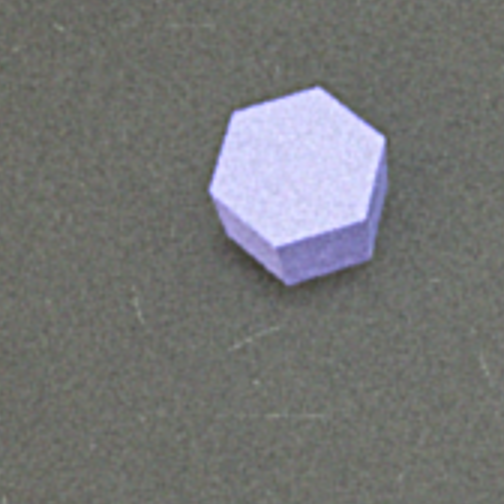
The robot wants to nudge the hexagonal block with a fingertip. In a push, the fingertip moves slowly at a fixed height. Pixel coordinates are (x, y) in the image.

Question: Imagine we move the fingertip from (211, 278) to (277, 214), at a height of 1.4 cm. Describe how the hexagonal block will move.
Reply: It slides along with almost no turn.
